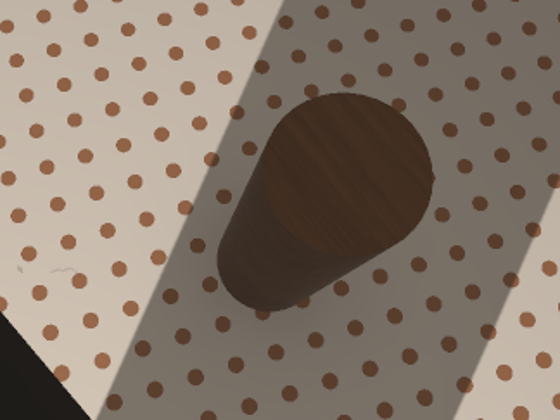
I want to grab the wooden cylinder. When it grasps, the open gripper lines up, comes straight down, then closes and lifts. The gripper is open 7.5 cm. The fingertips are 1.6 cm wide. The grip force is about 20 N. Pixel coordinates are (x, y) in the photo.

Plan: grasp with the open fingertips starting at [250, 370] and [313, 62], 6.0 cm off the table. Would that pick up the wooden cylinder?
Yes.
